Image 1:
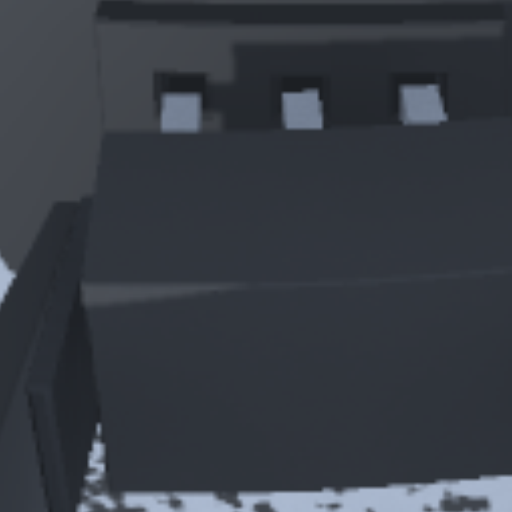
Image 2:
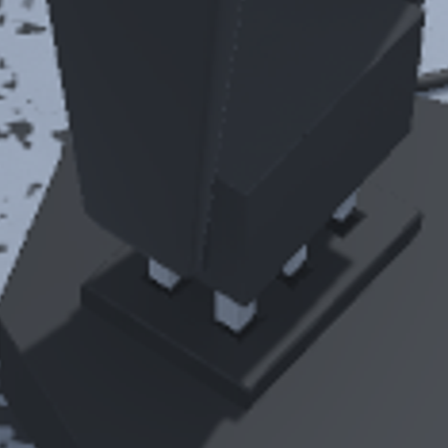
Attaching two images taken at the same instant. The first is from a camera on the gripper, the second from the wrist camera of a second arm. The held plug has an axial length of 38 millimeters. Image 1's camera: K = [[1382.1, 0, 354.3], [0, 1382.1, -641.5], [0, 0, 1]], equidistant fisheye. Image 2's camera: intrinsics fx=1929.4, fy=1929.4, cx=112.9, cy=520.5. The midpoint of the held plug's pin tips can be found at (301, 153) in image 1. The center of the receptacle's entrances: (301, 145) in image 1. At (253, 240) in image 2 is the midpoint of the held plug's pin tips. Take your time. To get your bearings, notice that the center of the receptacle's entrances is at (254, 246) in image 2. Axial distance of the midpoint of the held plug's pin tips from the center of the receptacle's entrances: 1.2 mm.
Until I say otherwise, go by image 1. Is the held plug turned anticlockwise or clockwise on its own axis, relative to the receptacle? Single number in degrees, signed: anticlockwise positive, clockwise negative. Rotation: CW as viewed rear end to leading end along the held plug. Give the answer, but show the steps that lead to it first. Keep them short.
Across its leading end, its midline runs from (167, 156) to (435, 146)
Matched to the receptacle, that would run from (167, 156) to (435, 146)
So it's rolled about 0°
Answer: 0

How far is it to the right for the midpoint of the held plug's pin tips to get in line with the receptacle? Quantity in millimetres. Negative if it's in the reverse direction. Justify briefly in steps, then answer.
Leading end at (301, 153), receptacle at (301, 145)
Gap along the axis ≈ 1.2 mm
Pushed straight in, it lands at (302, 147)
Its miss has a component of 0.7 px to the right
Scale that way ≈ 9.67 px/mm
Offset = 0.7 / 9.67 = 0.1 mm
Answer: -0.1

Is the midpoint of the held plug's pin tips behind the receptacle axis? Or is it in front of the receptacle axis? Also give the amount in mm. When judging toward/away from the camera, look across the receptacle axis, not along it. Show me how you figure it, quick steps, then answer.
Image 1: leading end at (301, 153), receptacle at (301, 145)
Image 2: leading end at (253, 240), receptacle at (254, 246)
Let g be the gap along the axis, d the offset away from image 1's camera, and s the offset to the right in image 1
s ≈ 0.1 mm
In image 1 it looks 0.9 mm out along the axis: 0.55 g + 0.84 d = 0.9
In image 2 it looks -0.2 mm across the axis (right is positive): -0.81 d - 0.59 s = -0.2
Solving: g = 1.4 mm, d = 0.2 mm
Answer: behind, 0.2 mm

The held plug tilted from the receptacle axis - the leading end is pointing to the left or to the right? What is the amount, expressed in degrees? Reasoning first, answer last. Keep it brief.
Leading end at (301, 153)
30 mm back along its center line: (321, 334)
If it were straight, that would be at (293, 335)
The difference has a component of 27.7 px to the right
At about 11.92 px/mm, that's 27.7 / 11.92 = 2.3 mm
Its rear end leans asin(2.3 / 30) = 4° that way, so its leading end points to the left
Answer: left, 4°
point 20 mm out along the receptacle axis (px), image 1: (296, 258)
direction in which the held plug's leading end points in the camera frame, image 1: [-0.09, -0.01, 1.00]
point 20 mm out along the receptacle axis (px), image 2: (263, 147)
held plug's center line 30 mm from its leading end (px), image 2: (256, 96)
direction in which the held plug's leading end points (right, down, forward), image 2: [0.05, 0.48, 0.87]
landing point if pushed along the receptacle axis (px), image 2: (253, 245)

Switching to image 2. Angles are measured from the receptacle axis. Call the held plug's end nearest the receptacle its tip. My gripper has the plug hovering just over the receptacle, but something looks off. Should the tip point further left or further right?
Further left.

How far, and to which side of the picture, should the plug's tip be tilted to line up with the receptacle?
2° to the left

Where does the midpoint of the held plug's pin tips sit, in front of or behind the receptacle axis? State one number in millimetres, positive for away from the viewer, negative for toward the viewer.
+0.1
